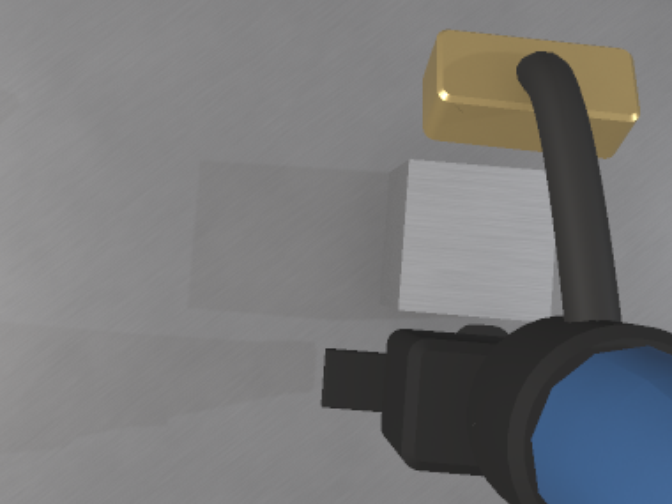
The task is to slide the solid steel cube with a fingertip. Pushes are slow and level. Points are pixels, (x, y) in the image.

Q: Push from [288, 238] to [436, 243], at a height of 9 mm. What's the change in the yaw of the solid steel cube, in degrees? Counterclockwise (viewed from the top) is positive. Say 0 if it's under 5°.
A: 0
